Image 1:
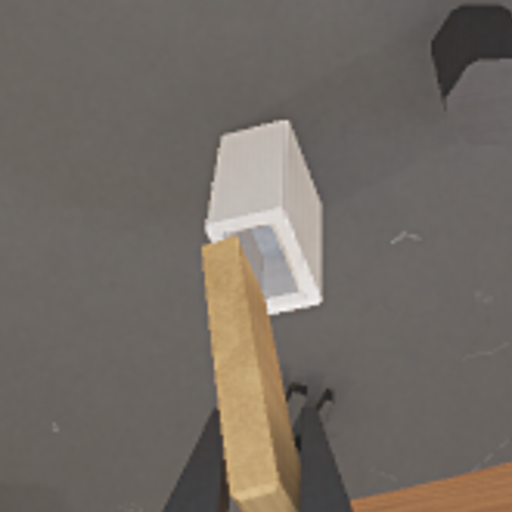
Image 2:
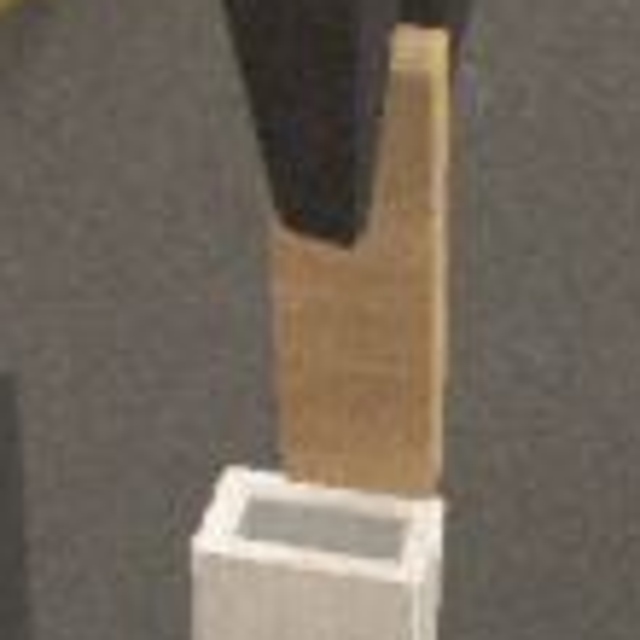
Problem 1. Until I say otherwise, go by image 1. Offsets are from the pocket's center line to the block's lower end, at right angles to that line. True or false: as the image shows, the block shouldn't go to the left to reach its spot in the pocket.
True
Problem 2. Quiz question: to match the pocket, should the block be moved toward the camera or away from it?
Away from it
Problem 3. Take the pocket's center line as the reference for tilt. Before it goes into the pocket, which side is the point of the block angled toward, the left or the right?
It's angled toward the left.
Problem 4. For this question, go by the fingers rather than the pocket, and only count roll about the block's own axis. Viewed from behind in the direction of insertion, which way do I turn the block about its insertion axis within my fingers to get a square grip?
Clockwise
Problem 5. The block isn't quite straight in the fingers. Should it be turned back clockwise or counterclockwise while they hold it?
It should be turned back clockwise, 16.2 degrees.
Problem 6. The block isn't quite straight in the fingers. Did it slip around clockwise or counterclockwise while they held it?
It slipped around counterclockwise, 16.2 degrees.
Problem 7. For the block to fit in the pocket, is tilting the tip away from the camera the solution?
No
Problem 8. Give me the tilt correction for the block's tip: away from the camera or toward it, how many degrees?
Toward the camera, 4.1°
